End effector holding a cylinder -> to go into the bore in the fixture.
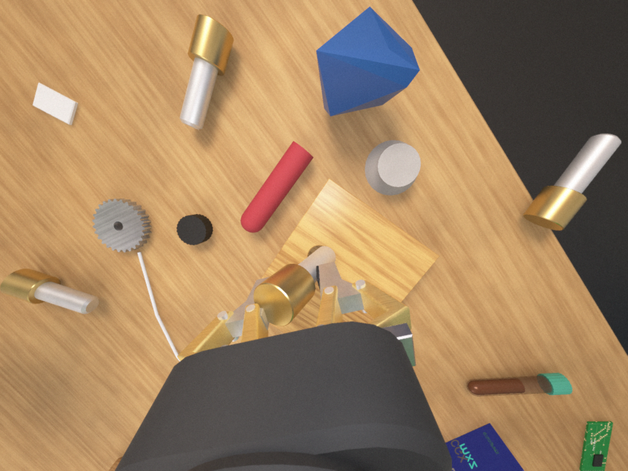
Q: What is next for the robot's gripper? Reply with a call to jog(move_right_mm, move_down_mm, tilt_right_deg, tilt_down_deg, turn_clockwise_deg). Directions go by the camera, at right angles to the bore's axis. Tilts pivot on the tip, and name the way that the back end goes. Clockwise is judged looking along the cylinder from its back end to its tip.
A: jog(-6.0, 3.1, 24, -9, 0)
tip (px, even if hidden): (327, 255)
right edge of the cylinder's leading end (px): (334, 256)
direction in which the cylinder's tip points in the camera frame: [0.45, -0.30, 0.84]

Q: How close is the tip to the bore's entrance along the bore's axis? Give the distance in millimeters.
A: Hard to tell at this size: roughly 0 to 18 mm. A closer look would help.
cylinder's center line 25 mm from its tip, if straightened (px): (327, 265)
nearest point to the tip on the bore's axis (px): (318, 259)
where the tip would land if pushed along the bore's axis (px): (327, 252)
